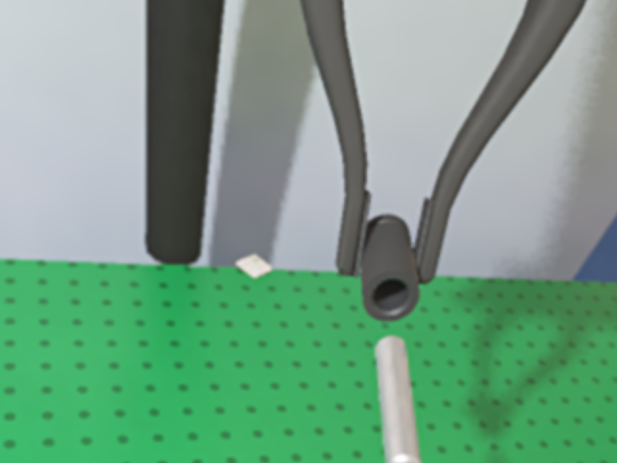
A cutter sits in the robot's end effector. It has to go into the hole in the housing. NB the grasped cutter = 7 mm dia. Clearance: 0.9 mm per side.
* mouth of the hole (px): (391, 297)
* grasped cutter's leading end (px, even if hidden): (390, 347)
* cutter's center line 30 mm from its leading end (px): (400, 437)
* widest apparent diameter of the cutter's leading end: 24 px
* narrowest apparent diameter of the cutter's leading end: 19 px
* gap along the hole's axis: 0.0149 m
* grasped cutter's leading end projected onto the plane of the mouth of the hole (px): (386, 310)
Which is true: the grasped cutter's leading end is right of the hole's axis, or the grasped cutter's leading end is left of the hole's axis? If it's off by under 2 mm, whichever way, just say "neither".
neither
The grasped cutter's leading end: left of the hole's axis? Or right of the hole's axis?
left
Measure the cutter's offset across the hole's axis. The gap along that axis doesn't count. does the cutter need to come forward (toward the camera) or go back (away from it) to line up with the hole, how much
forward, 3.3 mm
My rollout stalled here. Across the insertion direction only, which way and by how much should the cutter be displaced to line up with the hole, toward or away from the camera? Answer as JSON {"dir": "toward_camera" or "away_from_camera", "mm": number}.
{"dir": "toward_camera", "mm": 3.3}
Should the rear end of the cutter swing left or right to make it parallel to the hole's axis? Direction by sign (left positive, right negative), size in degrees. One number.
0
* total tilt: 0 deg
